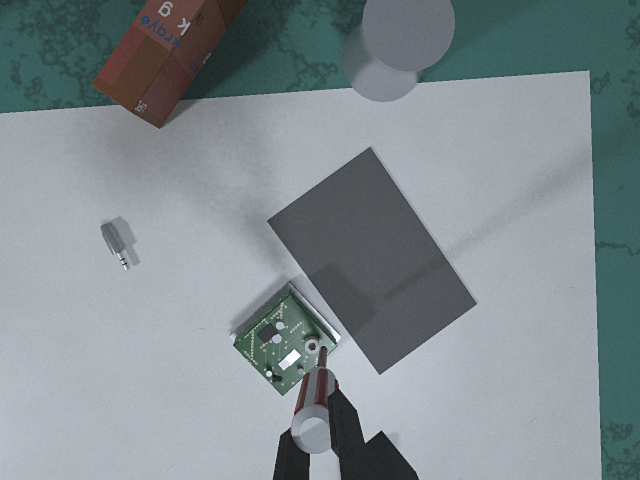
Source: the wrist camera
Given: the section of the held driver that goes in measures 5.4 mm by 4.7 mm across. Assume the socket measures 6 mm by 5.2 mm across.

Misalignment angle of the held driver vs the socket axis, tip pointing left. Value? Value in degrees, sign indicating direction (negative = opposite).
-4
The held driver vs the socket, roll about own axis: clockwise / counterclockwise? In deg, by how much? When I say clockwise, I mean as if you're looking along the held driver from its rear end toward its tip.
Hard to tell from this view: probably between 20° clockwise and 11° counterclockwise. A closer look or another angle would help.
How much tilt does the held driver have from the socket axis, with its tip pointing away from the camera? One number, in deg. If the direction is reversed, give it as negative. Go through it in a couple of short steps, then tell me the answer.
Tip at (323, 349)
50 mm back along its center line: (321, 367)
If it were straight, that would be at (331, 379)
The difference has a component of 13.4 px closer to the camera
At about 1.73 px/mm, that's 13.4 / 1.73 = 7.7 mm
Its rear end leans asin(7.7 / 50) = 9° that way, so its tip points farther from the camera
=> 9
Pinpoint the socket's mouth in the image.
(312, 346)
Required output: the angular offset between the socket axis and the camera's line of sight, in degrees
19°
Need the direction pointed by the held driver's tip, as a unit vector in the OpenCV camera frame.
[0.03, 0.04, 1.00]
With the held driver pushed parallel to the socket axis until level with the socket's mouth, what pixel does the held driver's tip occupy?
(322, 347)
